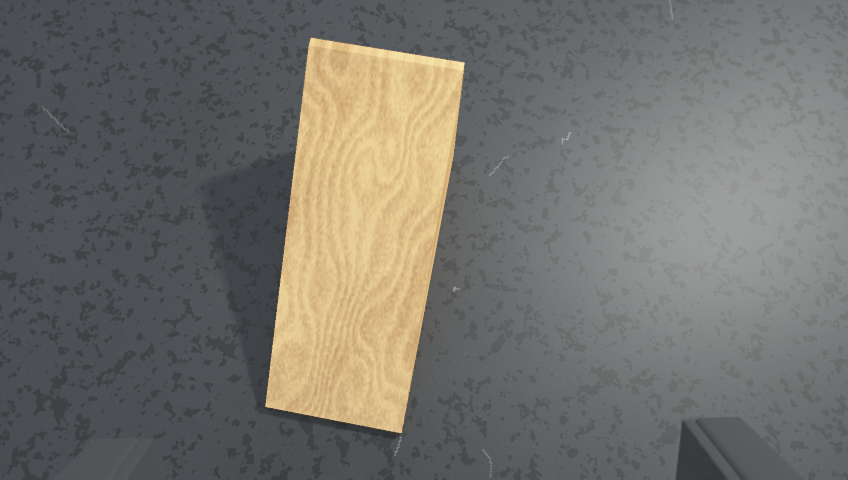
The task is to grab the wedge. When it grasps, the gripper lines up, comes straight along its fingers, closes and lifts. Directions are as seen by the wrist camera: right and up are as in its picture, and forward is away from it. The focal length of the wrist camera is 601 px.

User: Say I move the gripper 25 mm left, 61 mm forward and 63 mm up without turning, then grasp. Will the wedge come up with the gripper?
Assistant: Yes

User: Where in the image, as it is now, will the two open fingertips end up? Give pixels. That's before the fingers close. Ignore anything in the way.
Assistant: (168, 143) and (480, 134)

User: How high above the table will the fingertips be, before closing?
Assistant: 19 mm

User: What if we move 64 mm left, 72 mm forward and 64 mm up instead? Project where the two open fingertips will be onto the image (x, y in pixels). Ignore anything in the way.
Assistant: (43, 148) and (336, 140)

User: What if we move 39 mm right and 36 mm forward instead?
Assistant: (416, 416) and (785, 403)

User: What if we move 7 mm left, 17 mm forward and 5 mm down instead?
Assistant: (165, 471) and (601, 455)
